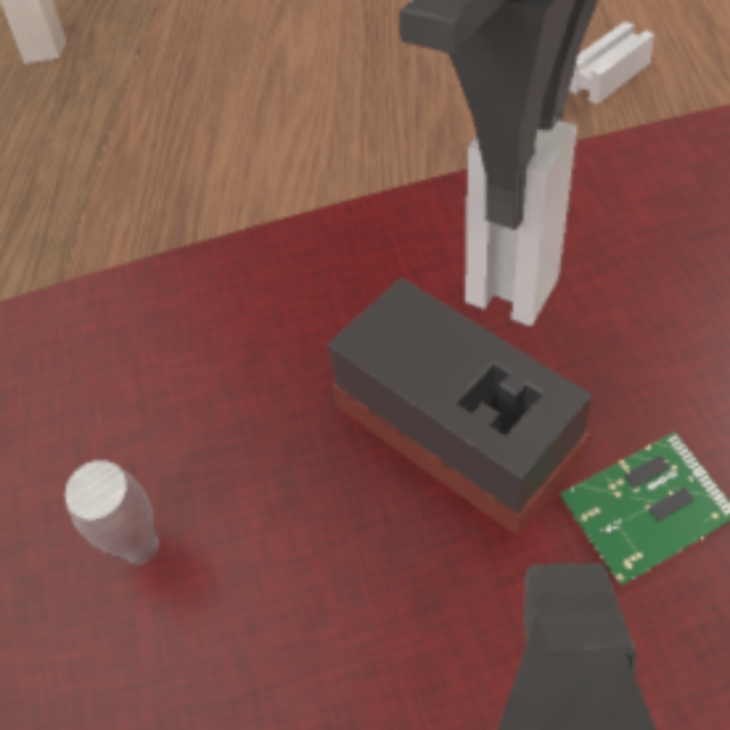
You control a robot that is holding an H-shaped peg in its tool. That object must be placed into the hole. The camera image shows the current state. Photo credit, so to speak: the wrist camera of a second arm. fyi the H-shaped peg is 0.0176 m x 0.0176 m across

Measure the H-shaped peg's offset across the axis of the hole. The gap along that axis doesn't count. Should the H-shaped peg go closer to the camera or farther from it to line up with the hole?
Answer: Farther

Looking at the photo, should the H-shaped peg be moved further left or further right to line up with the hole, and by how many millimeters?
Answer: Further left, 2.6 mm

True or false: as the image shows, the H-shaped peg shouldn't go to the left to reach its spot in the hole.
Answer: False

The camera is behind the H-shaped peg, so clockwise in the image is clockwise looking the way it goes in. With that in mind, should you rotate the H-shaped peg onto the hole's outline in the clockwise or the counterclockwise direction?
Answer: Rotate it in the clockwise direction.

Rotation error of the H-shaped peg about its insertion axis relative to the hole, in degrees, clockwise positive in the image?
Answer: -13

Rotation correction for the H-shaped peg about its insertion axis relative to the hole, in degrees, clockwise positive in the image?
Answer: +13
